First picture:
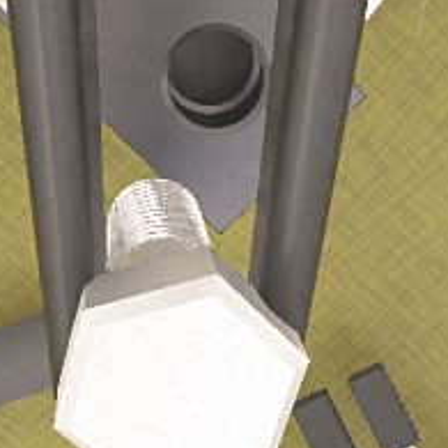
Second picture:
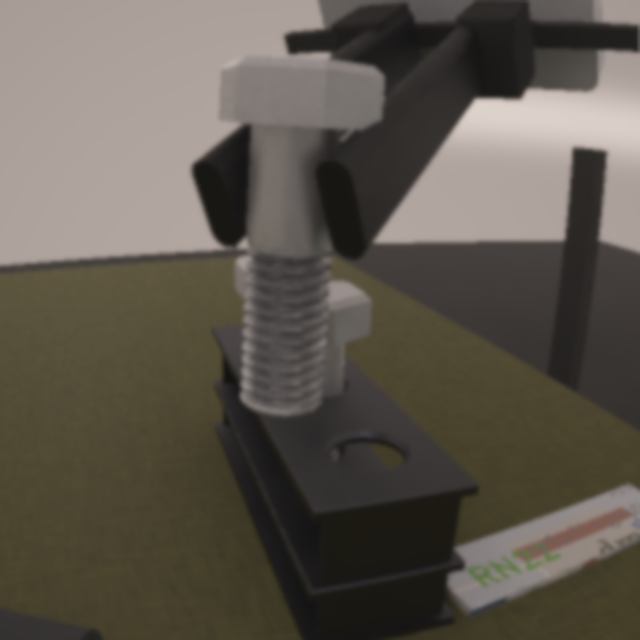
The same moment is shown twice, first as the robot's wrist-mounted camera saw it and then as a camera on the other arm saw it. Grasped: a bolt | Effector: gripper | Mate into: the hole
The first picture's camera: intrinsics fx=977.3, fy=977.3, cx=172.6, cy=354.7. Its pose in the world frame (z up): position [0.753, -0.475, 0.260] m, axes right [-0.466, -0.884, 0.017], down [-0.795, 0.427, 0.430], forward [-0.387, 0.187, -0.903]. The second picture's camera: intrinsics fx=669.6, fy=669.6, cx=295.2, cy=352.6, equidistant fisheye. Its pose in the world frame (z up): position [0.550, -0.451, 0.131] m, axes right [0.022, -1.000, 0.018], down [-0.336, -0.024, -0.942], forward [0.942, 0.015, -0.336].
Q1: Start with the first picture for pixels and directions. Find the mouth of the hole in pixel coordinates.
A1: [216, 81]
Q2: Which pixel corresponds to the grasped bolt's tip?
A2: [154, 222]
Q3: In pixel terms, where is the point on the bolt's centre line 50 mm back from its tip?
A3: [169, 318]
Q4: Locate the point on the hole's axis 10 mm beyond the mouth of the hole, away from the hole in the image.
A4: [219, 89]
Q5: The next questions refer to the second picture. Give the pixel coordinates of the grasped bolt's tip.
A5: [281, 399]
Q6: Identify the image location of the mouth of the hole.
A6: [367, 449]
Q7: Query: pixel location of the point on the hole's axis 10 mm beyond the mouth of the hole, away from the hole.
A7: [370, 417]
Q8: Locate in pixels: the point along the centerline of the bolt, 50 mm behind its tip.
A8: [293, 190]
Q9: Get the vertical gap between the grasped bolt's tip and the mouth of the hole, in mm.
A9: 21.4 mm
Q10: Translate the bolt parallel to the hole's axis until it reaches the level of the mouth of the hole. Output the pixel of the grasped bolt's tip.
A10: [280, 476]
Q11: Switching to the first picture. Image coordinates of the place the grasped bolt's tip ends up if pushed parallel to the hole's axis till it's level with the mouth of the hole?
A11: [154, 193]
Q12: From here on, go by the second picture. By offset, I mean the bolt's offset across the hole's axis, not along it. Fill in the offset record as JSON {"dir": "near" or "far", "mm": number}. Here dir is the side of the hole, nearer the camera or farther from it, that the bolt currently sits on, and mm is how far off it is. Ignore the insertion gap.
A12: {"dir": "near", "mm": 16.6}
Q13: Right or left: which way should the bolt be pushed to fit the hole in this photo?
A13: It should be pushed to the right.
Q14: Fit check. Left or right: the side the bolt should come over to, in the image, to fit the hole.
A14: Right
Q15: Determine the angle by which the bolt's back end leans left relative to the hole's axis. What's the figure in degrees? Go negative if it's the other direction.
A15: -2
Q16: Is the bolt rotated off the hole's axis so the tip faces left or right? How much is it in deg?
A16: left, 2°
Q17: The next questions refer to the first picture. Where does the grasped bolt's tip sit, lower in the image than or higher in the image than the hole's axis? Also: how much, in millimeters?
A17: lower, 24.8 mm
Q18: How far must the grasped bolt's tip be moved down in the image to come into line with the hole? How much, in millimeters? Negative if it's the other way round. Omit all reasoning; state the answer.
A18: -24.8
